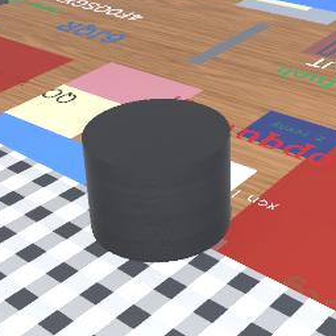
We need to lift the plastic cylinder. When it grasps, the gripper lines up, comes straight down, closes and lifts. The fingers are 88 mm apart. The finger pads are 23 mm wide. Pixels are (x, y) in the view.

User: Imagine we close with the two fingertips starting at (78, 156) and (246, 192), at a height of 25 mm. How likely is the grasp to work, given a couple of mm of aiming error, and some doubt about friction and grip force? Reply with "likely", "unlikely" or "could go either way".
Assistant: likely
